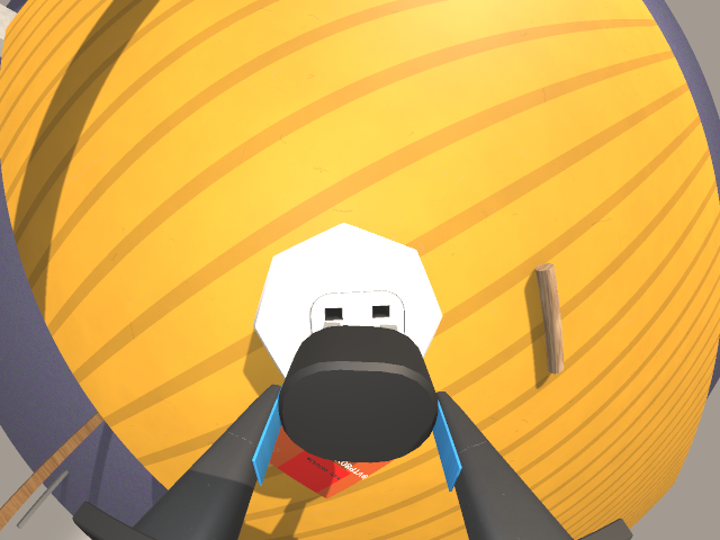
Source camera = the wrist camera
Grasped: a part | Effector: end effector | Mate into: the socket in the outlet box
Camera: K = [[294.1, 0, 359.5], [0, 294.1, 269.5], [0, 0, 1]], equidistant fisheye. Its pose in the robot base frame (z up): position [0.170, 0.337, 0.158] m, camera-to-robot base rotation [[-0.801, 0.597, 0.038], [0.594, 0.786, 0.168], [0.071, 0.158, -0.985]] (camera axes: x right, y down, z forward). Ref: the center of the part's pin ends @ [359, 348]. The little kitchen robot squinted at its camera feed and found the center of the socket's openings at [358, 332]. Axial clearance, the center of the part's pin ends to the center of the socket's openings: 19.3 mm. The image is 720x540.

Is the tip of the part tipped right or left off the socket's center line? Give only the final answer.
right
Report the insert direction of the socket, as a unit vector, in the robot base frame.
[0.00, 0.00, -1.00]
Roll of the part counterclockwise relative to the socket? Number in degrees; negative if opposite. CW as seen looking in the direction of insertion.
-5
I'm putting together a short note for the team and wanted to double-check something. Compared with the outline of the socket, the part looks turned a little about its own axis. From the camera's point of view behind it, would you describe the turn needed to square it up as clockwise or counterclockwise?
Counterclockwise
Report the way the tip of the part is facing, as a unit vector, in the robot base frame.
[-0.11, -0.01, -0.99]
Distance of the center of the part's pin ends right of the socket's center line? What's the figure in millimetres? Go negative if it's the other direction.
-0.9
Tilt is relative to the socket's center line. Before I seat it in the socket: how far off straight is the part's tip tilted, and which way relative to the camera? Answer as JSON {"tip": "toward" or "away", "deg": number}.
{"tip": "toward", "deg": 4}
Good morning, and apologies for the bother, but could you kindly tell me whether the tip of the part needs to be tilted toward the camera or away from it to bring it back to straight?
Away
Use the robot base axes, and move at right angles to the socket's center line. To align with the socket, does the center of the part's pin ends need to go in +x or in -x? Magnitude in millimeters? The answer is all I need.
-x, 0.6 mm
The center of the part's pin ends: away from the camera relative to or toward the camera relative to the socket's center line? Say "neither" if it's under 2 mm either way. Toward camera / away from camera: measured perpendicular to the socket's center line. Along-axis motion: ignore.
neither
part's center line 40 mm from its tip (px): [358, 413]
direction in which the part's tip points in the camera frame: [0.01, -0.23, 0.97]
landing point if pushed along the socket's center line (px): [356, 331]
